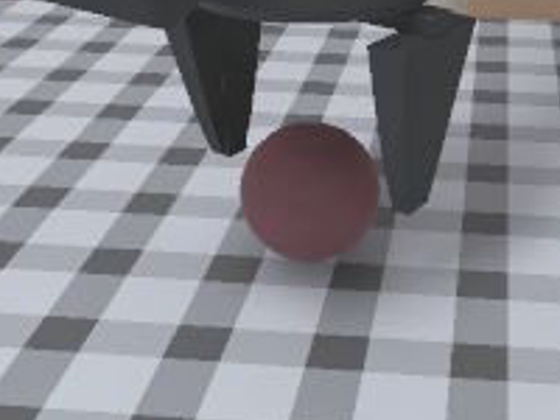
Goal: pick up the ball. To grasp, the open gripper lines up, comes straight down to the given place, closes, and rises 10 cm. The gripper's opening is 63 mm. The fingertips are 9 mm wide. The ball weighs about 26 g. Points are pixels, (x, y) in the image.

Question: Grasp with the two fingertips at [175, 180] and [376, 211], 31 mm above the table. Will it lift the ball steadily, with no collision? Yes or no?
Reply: No
